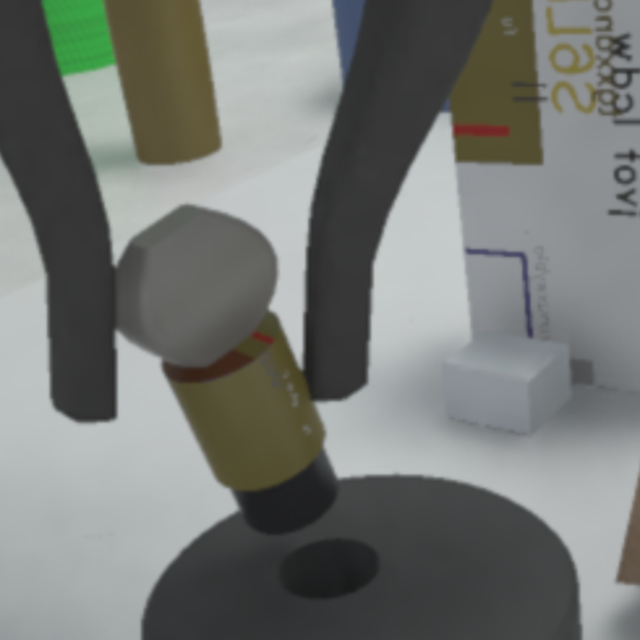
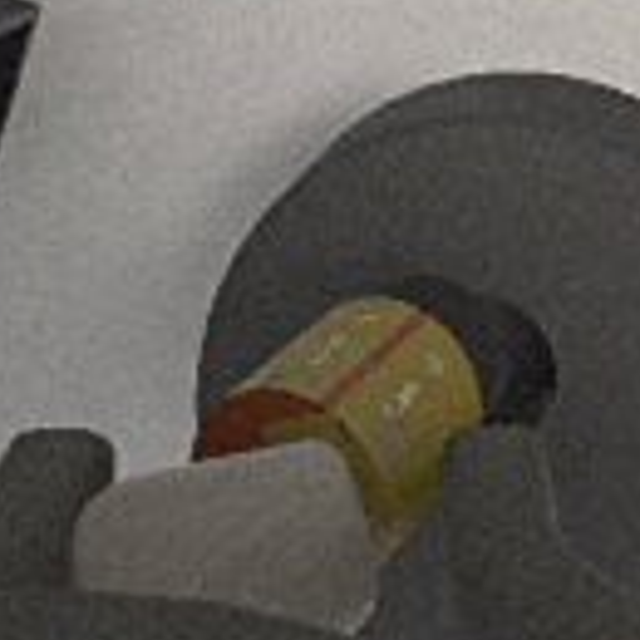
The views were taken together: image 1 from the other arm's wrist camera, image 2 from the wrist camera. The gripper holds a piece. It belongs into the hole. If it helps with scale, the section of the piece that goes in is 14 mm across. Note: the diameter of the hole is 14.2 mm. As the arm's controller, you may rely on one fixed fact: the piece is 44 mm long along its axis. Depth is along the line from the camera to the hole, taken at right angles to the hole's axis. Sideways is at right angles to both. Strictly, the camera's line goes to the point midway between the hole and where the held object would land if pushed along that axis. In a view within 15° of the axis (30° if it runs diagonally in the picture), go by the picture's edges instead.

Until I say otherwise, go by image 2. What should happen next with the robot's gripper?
Swing the piece's back end 10.7° to the right and 7.8° toward the viewer, pivoting on its tip. Shift the piece 4 mm to the right and 4 mm away from the viewer. Then slide it straight in.
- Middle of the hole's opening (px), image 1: (328, 567)
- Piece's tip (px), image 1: (292, 501)
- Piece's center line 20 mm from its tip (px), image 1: (239, 385)
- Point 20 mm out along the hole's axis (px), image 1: (308, 440)
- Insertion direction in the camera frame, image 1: [0.14, 0.89, 0.43]
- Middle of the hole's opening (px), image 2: (478, 370)
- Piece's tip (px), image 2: (434, 350)
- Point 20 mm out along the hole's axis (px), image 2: (438, 467)
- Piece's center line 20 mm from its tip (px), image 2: (328, 455)
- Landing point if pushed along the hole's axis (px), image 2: (452, 314)
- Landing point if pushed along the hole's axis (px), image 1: (301, 554)
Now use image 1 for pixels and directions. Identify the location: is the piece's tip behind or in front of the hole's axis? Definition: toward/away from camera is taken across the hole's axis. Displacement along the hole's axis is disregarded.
Behind
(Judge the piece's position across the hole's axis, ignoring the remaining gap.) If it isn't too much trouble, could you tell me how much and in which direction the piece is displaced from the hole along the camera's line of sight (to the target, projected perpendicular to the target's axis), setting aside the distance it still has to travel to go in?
4 mm away from the camera
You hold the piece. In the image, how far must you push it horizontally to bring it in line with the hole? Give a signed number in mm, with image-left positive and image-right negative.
-3 mm
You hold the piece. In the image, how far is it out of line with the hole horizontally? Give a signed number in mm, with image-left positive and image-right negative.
+3 mm
